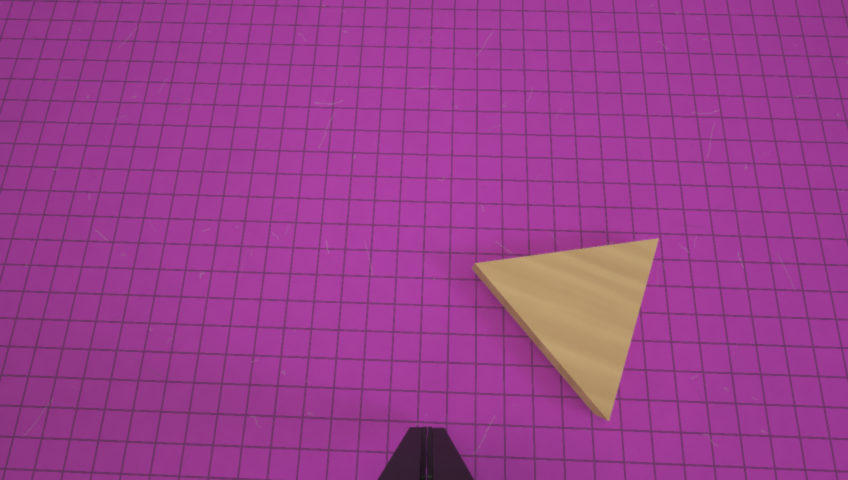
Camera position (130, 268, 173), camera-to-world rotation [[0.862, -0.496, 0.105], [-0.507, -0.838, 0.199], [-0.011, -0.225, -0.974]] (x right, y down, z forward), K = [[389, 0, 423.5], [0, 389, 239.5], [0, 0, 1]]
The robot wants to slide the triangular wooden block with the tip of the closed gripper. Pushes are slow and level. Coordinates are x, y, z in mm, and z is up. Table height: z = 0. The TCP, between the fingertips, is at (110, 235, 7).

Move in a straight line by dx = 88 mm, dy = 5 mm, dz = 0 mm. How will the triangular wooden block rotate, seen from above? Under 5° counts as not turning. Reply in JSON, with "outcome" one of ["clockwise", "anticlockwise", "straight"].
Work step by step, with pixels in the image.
The push goes from (427, 432) to (601, 306).
In the image, it goes mostly right.
The center of mass is at (574, 305).
The push's line passes below the center of mass.
Pushing right, below the center of mass, turns it counterclockwise.
Answer: {"outcome": "anticlockwise"}

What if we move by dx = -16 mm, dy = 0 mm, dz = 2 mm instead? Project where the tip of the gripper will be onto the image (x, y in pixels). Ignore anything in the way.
(391, 456)

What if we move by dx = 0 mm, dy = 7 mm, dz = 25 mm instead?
(416, 432)
